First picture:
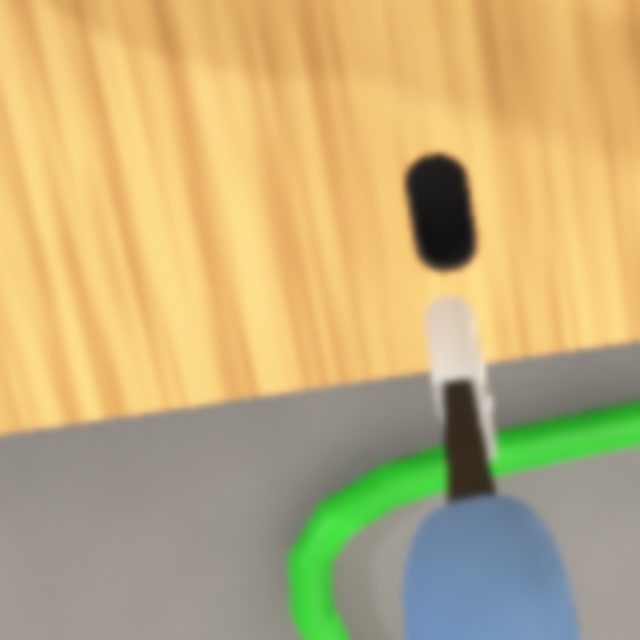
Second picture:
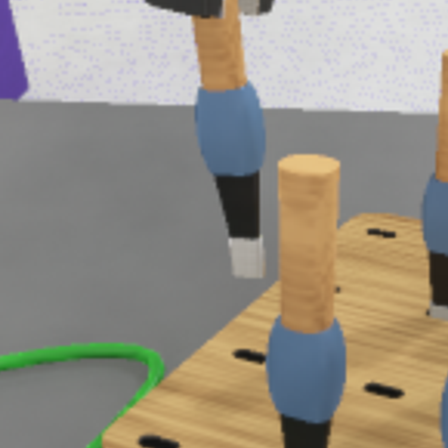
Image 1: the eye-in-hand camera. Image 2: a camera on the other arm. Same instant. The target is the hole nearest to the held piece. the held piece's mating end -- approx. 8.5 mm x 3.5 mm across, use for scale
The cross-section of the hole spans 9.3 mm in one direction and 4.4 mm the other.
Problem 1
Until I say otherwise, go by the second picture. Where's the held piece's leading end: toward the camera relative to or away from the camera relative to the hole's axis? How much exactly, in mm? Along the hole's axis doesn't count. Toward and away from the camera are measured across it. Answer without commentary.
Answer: 0 mm
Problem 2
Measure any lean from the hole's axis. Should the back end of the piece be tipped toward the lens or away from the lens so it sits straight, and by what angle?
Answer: Toward the lens, 3°
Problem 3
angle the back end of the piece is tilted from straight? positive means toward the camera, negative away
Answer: -3°
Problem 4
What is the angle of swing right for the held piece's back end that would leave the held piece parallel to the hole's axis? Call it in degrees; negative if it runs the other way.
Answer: 6
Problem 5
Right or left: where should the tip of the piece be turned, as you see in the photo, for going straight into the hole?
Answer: left
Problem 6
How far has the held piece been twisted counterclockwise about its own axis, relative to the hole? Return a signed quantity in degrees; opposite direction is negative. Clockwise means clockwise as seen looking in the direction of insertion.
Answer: 2
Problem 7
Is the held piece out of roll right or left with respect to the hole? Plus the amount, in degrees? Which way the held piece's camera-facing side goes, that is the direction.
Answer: right, 2°
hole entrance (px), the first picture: [441, 213]
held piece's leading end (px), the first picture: [455, 343]
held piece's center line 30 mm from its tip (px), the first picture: [490, 600]
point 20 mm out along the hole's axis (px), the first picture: [454, 325]
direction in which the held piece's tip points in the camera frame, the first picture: [-0.12, -0.72, 0.69]
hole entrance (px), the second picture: [251, 356]
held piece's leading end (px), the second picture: [250, 274]
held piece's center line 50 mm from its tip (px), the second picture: [222, 69]
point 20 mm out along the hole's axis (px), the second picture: [250, 285]
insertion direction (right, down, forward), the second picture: [-0.01, 0.88, 0.47]
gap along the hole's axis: 23 mm
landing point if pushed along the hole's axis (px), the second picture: [251, 355]
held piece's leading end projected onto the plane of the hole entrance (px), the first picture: [440, 215]
